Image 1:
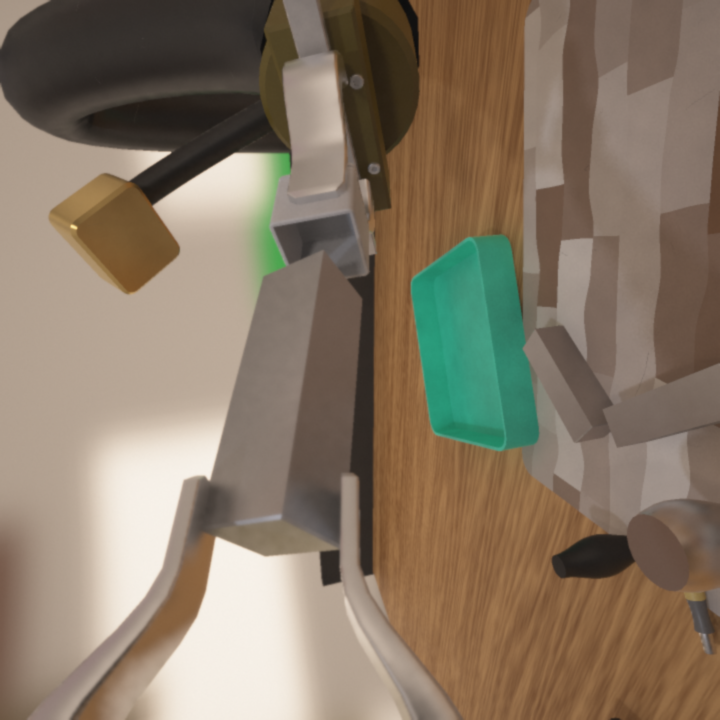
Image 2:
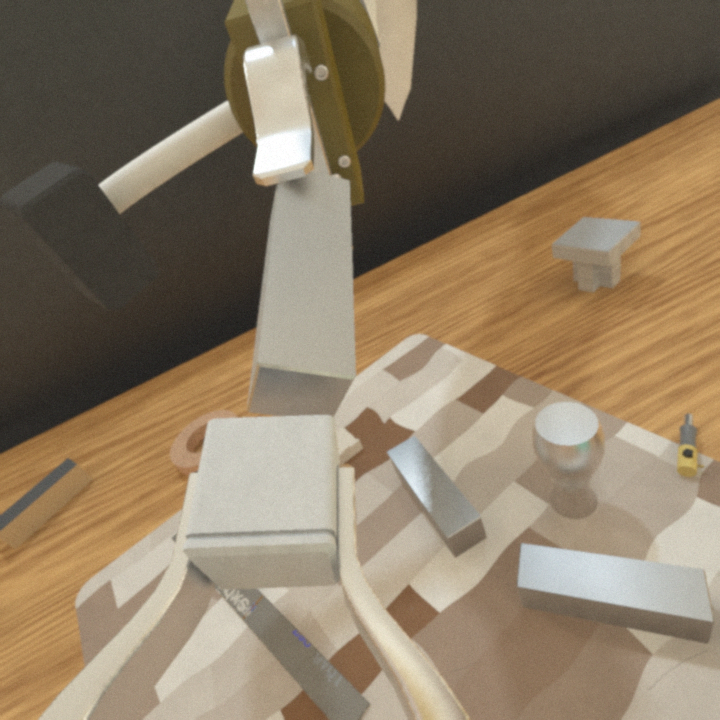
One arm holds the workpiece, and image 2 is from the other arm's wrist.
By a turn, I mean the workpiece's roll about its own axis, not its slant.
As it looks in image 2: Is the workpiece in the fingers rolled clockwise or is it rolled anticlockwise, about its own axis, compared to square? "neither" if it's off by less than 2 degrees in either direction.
clockwise
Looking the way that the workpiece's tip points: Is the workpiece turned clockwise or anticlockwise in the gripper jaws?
anticlockwise
